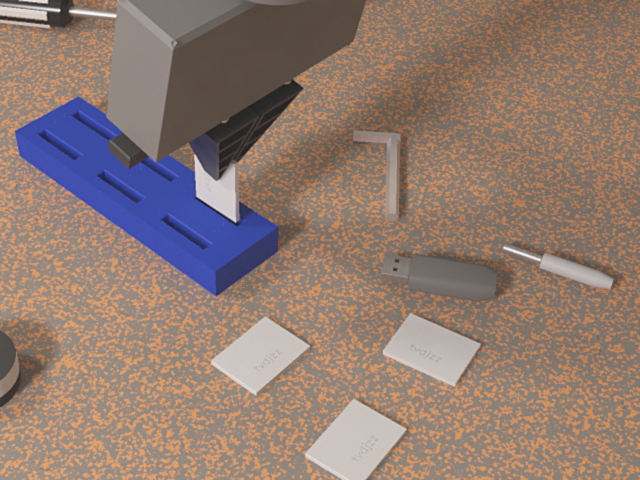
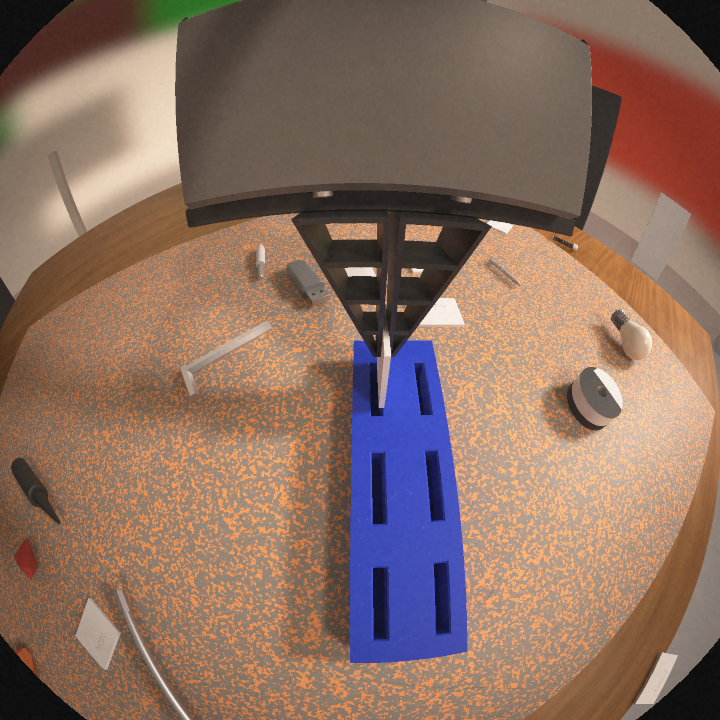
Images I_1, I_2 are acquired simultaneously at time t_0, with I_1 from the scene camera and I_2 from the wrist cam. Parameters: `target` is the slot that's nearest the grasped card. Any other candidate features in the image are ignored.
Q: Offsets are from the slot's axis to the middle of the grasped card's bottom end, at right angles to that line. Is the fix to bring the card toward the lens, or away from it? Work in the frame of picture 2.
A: Toward the lens, 1.1 mm.
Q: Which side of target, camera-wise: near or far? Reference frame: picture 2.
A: Far.
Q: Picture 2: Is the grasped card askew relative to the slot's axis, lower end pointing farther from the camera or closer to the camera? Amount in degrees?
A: 0°
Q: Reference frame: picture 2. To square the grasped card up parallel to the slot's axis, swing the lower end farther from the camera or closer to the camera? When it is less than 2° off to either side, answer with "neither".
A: neither
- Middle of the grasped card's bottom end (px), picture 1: (217, 208)
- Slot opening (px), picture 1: (219, 208)
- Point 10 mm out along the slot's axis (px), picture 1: (218, 191)
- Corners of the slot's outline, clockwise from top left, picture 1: (194, 197), (201, 192), (244, 220), (237, 225)
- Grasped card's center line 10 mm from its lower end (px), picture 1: (217, 190)
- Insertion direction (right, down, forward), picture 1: [-0.04, 0.73, 0.69]
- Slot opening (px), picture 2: (375, 387)
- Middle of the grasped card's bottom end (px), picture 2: (380, 382)
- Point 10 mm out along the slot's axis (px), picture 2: (376, 373)
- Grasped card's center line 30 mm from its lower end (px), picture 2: (384, 331)
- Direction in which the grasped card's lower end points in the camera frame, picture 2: [0.00, 0.63, 0.77]
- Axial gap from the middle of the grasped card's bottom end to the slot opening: 1.9 mm
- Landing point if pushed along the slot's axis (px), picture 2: (380, 385)
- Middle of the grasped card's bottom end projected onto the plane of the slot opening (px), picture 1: (217, 211)
